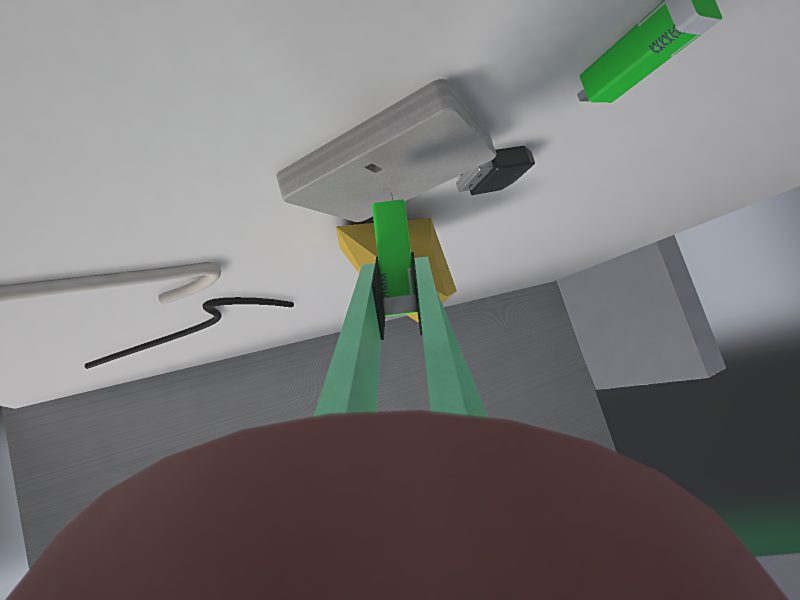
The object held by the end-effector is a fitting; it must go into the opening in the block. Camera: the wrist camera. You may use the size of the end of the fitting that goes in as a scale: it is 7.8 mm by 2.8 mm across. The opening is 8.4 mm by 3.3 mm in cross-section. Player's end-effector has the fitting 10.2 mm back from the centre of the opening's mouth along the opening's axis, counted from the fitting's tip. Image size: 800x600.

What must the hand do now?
Swing the fitting's rear end 10.0° right and 4.0° closer to the camera, pivoting on its leading end. Turn it 23.4° counterclockwise, as seen from its rear end. Move the fitting 0.0024 m left and 0.0010 m farther from the camera. Then slide it straight in.
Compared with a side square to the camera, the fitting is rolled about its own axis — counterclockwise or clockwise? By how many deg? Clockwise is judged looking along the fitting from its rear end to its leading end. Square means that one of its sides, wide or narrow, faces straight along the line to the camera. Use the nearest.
Counterclockwise, 2.7°
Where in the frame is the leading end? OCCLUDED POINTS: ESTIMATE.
(387, 191)
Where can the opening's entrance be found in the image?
(373, 168)
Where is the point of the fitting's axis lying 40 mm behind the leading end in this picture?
(400, 303)
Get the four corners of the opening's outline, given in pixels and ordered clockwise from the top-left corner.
(363, 167), (371, 163), (382, 169), (375, 173)
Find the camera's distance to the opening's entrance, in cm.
17.0 cm
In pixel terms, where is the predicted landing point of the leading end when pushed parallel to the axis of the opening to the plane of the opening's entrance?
(379, 165)
